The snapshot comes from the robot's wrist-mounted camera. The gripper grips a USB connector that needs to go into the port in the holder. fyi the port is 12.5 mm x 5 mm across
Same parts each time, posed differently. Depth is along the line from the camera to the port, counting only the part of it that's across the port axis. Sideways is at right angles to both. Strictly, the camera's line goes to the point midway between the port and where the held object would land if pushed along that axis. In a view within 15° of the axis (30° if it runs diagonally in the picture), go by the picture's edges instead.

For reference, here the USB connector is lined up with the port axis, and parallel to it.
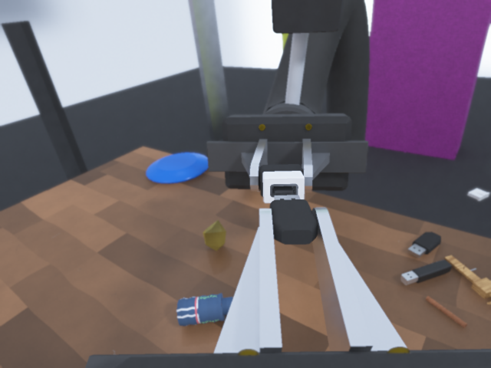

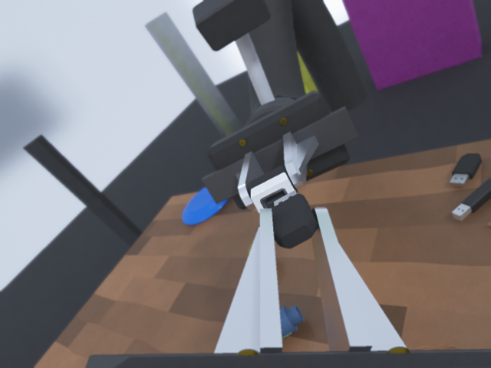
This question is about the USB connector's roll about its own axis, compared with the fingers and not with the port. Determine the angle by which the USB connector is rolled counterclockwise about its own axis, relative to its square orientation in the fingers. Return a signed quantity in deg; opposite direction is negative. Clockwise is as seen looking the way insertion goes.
30

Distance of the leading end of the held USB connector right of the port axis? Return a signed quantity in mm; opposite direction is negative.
6

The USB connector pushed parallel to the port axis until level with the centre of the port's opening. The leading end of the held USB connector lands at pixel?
[284, 192]

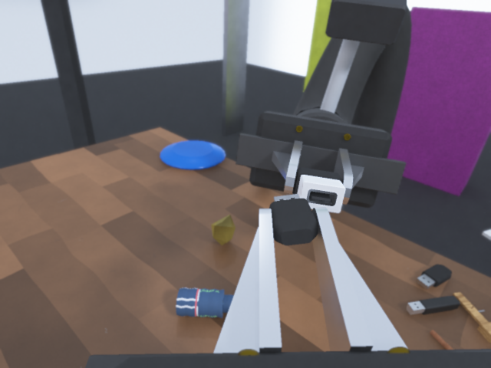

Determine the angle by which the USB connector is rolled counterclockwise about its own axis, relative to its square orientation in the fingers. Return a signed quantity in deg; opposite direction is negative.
6

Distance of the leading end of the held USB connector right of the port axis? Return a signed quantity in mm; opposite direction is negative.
-17

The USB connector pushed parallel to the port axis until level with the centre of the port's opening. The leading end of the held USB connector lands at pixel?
[285, 195]

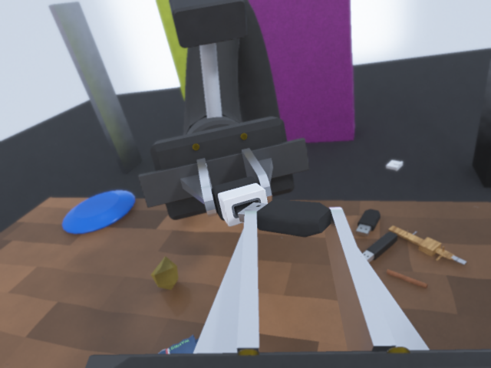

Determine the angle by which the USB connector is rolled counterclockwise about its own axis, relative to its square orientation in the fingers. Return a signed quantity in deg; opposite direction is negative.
18

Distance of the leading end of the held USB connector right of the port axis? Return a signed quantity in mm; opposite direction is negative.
-2

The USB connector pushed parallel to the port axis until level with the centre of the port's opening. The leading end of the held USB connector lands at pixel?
[243, 208]

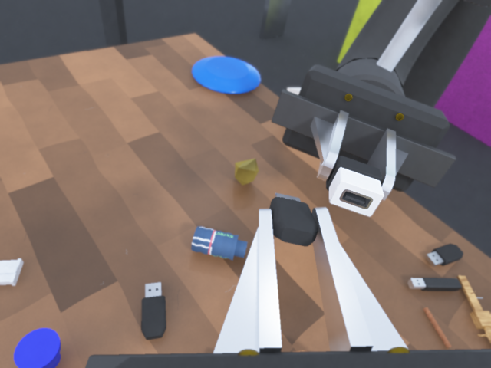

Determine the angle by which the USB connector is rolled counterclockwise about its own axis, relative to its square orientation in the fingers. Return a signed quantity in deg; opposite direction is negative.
-14

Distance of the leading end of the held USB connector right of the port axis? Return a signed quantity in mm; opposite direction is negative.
-33

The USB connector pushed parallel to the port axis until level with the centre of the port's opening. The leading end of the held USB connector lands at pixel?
[287, 195]

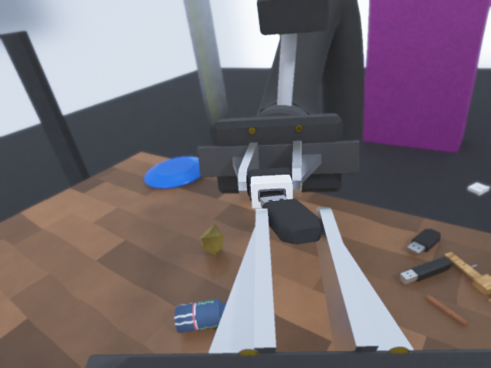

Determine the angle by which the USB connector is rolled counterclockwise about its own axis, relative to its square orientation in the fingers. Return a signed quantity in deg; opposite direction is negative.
0

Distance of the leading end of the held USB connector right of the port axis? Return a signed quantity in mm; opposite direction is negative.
0

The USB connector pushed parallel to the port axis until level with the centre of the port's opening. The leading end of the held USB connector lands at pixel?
[271, 192]

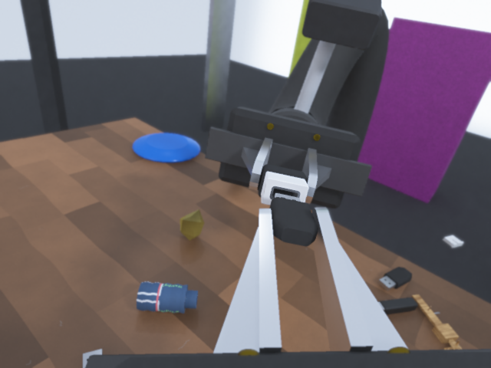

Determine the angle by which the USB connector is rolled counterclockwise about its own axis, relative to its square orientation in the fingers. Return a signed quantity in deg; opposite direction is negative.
-14

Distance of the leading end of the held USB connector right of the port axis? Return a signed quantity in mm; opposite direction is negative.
0

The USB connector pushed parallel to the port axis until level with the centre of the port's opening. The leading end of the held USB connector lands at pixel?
[285, 195]

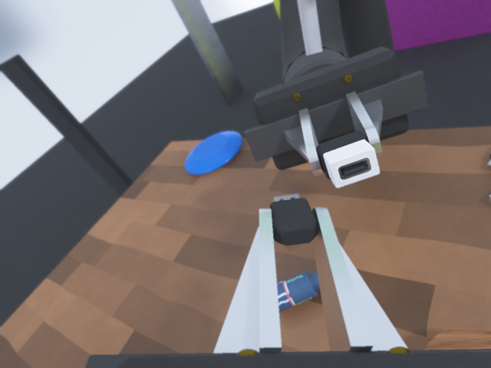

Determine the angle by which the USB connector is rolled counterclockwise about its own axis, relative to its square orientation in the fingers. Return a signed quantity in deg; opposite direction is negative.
7

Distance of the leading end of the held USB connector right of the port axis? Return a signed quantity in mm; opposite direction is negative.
-35

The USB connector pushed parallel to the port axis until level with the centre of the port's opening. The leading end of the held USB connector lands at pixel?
[286, 199]
